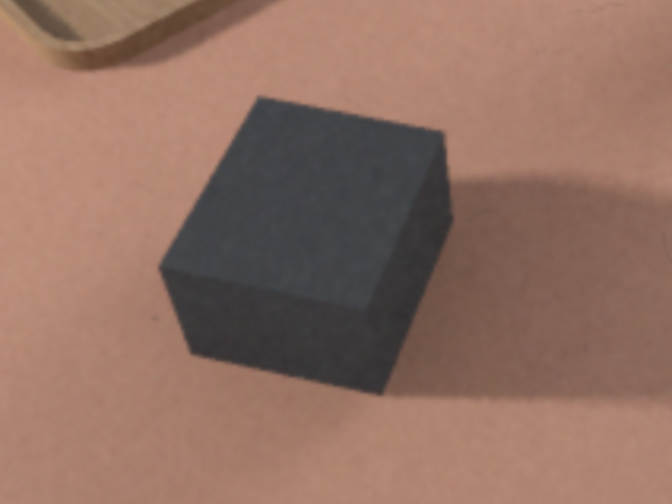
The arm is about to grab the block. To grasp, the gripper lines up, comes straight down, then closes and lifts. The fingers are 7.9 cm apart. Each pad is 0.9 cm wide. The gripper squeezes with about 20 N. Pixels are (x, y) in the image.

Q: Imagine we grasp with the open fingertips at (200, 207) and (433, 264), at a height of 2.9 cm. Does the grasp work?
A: Yes
